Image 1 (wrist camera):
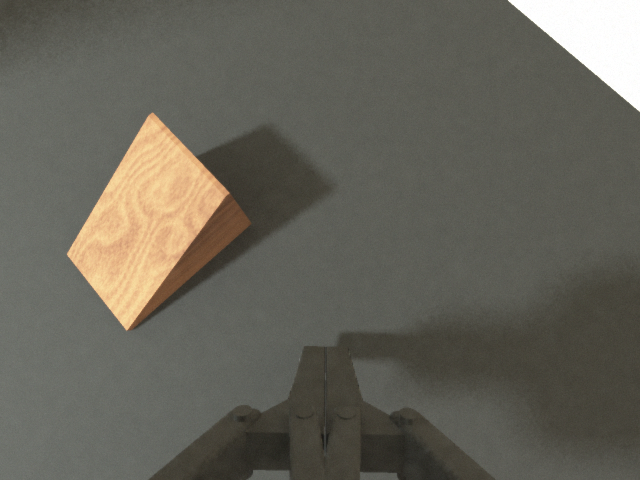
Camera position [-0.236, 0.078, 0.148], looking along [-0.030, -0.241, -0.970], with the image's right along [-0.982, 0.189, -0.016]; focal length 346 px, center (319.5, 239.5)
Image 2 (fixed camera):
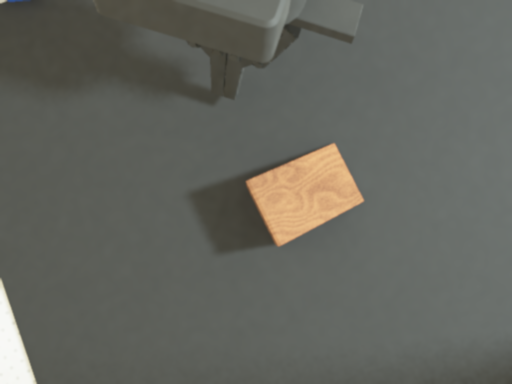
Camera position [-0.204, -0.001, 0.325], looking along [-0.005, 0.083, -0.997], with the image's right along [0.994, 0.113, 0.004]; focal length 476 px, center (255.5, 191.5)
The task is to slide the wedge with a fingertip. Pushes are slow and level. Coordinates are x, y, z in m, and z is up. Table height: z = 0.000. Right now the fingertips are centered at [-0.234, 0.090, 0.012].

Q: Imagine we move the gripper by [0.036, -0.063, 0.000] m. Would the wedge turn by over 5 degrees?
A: Yes
